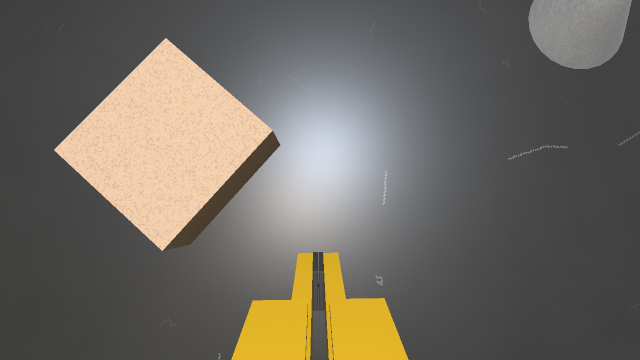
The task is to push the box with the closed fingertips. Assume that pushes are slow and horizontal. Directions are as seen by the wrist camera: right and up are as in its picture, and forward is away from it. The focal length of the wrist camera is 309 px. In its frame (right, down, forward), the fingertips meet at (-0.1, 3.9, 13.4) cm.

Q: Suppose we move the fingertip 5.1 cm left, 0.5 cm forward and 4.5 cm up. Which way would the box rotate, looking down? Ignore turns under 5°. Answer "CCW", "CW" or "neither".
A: neither
